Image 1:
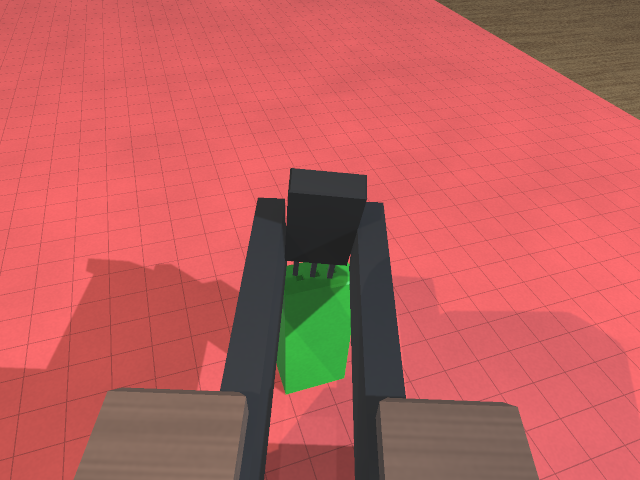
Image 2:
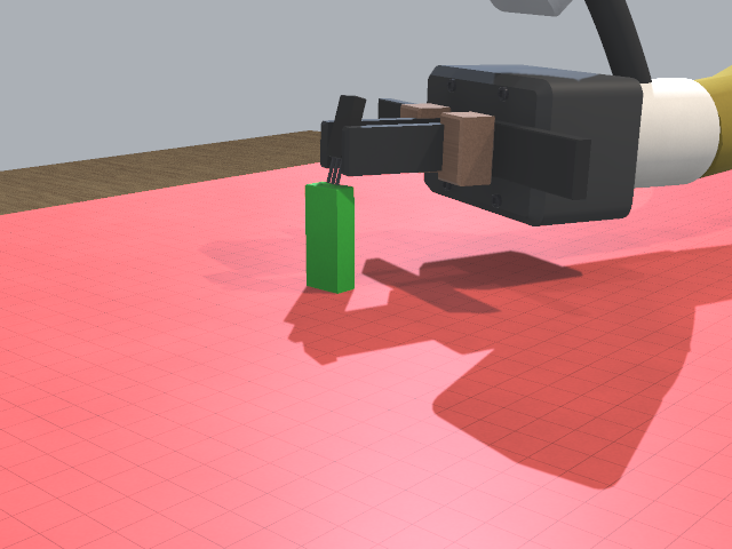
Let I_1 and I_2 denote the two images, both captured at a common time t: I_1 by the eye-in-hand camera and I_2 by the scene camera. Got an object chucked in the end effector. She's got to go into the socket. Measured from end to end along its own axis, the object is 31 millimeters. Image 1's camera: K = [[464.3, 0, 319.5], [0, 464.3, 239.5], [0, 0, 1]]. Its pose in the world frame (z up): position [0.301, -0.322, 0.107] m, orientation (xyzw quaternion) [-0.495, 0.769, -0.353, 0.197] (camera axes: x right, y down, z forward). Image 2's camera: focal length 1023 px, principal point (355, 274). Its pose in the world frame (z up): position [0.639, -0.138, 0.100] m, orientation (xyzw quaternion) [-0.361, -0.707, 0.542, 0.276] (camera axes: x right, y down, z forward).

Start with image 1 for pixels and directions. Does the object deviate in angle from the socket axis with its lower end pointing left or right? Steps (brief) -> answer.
Lower end at (312, 274)
30 mm back along its center line: (327, 186)
If it were straight, that would be at (318, 146)
The difference has a component of 10.8 px right
At about 6.49 px/mm, that's 10.8 / 6.49 = 1.7 mm
Its upper end leans asin(1.7 / 30) = 3° that way, so its lower end points left
Answer: Left

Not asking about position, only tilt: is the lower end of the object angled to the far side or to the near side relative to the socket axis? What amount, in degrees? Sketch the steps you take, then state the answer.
Lower end at (312, 274)
30 mm back along its center line: (327, 186)
If it were straight, that would be at (318, 146)
The difference has a component of 31.8 px to the near side
At about 3.59 px/mm, that's 31.8 / 3.59 = 8.9 mm
Its upper end leans asin(8.9 / 30) = 17° that way, so its lower end points to the far side
Answer: Far side, 17°

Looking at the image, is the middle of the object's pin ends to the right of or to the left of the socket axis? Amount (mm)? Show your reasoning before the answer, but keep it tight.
Lower end at (312, 274), socket at (315, 273)
Gap along the axis ≈ 0.5 mm
Pushed straight in, it lands at (312, 276)
Its miss has a component of 3.4 px left
Scale that way ≈ 4.88 px/mm
Offset = 3.4 / 4.88 = 0.7 mm
Answer: Left, 0.7 mm

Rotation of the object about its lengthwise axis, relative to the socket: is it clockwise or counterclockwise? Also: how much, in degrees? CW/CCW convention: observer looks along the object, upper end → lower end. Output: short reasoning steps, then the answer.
Across its lower end, its midline runs from (292, 273) to (332, 276)
Matched to the socket, that would run from (293, 279) to (331, 270)
So it's rolled about 20° clockwise
Answer: Clockwise, 20°

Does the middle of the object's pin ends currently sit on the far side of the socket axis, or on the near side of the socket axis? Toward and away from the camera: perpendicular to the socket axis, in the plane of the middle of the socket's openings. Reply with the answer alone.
Near side

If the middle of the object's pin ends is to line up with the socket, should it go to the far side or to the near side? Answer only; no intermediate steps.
Far side
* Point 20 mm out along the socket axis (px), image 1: (320, 195)
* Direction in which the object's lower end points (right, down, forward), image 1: [-0.09, 0.50, 0.86]
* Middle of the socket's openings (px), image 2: (329, 185)
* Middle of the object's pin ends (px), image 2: (332, 183)
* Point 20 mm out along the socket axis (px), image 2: (328, 127)
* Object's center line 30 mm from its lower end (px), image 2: (352, 99)
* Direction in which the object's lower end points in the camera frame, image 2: [-0.24, 0.97, 0.07]
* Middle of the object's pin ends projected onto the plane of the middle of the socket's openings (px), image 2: (332, 185)
